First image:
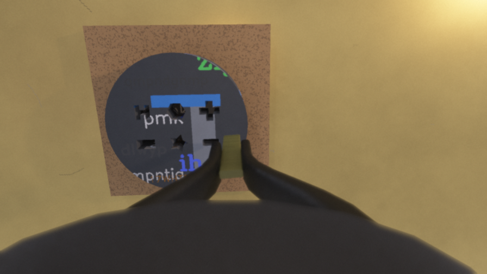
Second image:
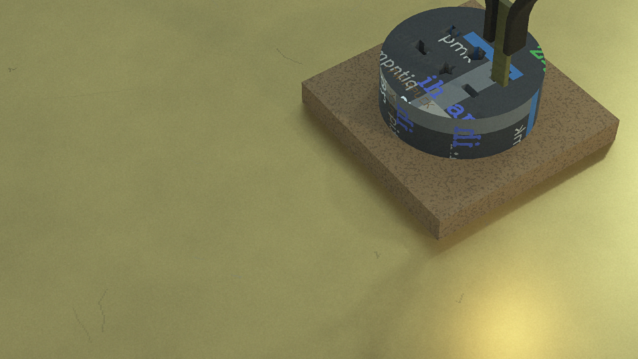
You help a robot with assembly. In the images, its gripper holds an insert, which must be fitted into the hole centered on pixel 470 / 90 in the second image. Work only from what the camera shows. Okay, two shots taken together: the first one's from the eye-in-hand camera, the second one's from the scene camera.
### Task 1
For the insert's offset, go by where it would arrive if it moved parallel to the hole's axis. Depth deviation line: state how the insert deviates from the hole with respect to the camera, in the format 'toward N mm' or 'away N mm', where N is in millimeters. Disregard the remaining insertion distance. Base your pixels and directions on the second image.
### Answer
toward 4.0 mm
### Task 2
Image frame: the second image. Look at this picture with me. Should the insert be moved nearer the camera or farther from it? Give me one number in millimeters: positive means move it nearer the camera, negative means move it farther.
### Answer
-4.0 mm
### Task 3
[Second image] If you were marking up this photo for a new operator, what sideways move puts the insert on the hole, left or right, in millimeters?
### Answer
Left, 11.7 mm
